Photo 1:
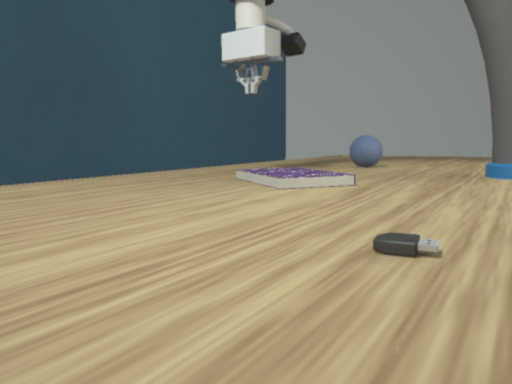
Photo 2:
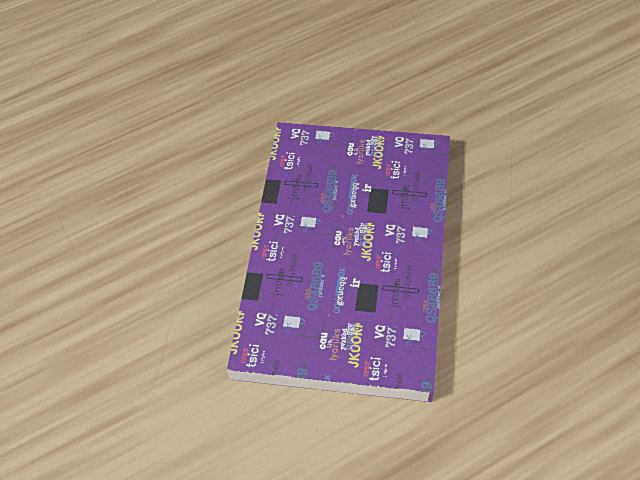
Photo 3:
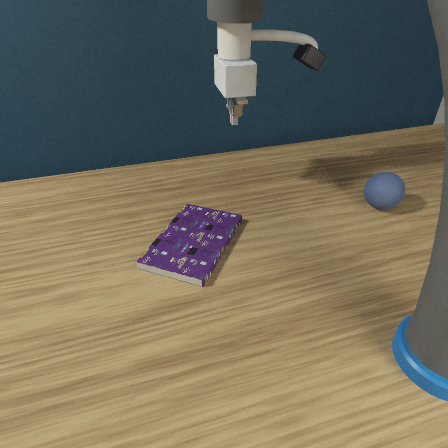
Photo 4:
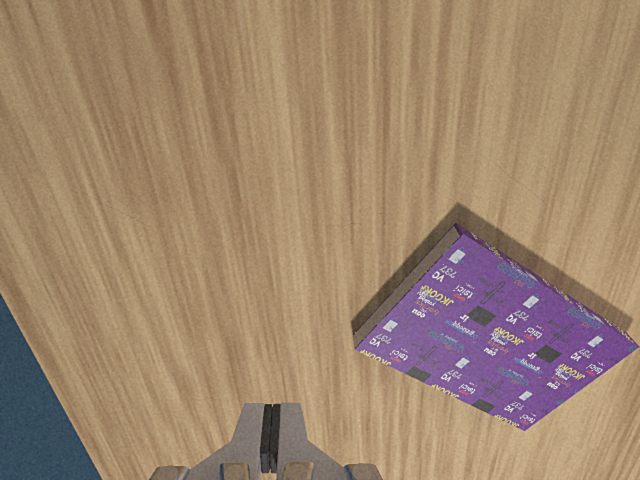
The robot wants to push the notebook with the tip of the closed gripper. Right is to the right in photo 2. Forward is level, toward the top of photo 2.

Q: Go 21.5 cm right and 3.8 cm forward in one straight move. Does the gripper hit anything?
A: No.
